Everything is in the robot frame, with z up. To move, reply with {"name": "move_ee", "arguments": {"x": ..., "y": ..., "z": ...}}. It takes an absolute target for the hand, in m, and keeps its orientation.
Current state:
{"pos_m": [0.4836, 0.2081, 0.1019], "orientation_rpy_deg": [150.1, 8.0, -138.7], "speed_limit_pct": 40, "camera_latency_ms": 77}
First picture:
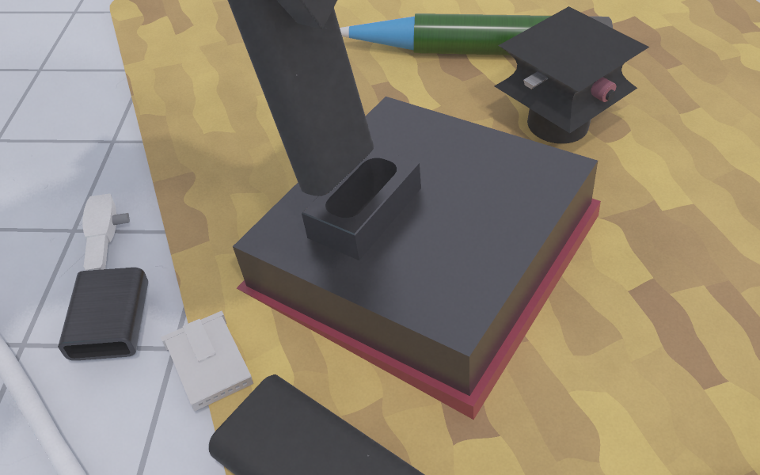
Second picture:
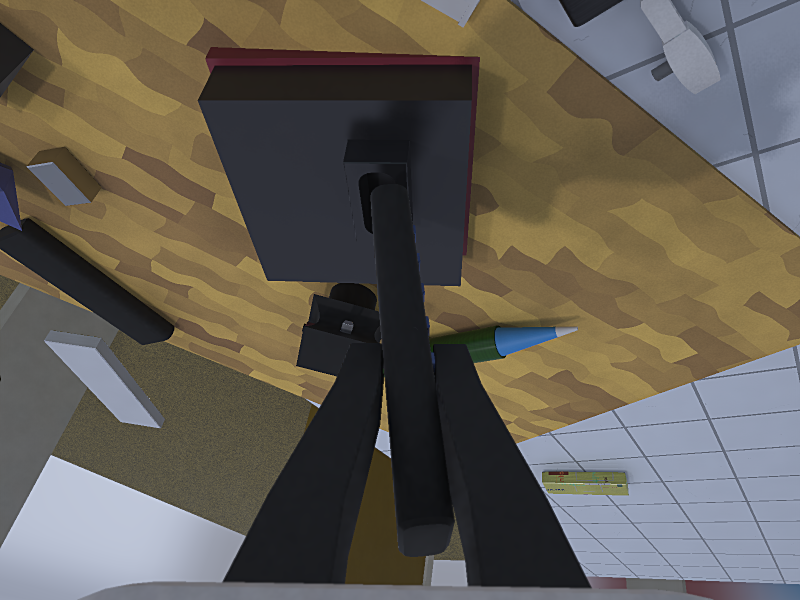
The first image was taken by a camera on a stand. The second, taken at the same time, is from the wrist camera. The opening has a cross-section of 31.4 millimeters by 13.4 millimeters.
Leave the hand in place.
{"name": "move_ee", "arguments": {"x": 0.4836, "y": 0.2081, "z": 0.1019}}
